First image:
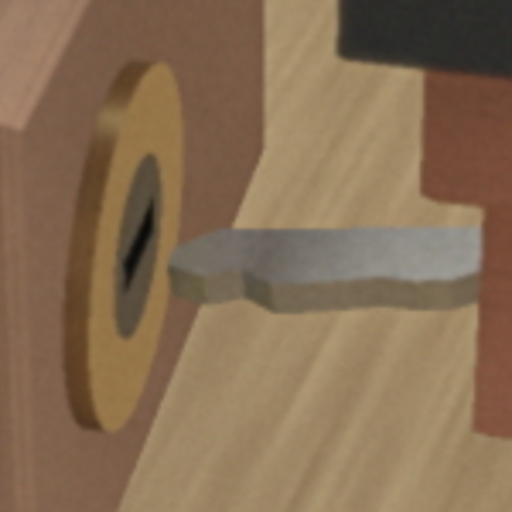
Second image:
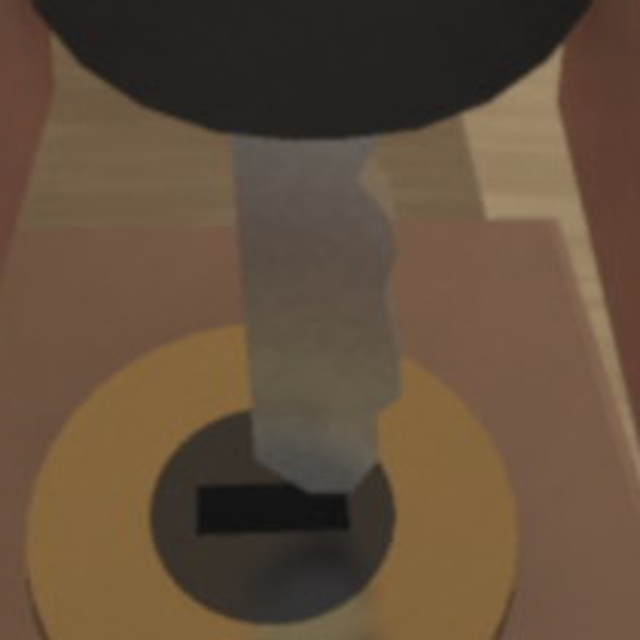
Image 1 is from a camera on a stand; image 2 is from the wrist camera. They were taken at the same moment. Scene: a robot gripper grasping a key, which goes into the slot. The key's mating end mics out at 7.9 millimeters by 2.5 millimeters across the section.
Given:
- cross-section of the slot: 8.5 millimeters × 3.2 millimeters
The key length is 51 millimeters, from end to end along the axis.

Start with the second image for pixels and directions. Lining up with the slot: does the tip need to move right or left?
Left
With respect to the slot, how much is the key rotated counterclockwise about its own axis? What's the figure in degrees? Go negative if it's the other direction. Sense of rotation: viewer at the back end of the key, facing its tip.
-4
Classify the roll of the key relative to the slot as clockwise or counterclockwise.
Clockwise
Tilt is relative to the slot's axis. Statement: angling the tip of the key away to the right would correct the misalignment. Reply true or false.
false
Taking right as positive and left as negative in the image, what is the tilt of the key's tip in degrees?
3°
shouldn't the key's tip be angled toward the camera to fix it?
yes
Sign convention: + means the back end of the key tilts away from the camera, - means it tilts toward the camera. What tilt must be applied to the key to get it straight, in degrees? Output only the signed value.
+7
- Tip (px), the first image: x=171, y=271
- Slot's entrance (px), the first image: x=138, y=246
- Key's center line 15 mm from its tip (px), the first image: x=374, y=270
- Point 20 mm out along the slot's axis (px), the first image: x=403, y=278
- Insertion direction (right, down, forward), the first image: [-0.99, -0.11, 0.10]
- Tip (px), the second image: x=330, y=470
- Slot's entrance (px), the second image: x=272, y=507
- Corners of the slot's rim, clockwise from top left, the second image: x=197, y=486, x=346, y=480, x=350, y=530, x=196, y=536
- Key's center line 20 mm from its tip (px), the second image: x=321, y=217
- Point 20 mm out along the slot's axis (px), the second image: x=276, y=231
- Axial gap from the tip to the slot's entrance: 3 mm
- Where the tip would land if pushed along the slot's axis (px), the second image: x=328, y=512
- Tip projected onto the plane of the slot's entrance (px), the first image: x=127, y=266
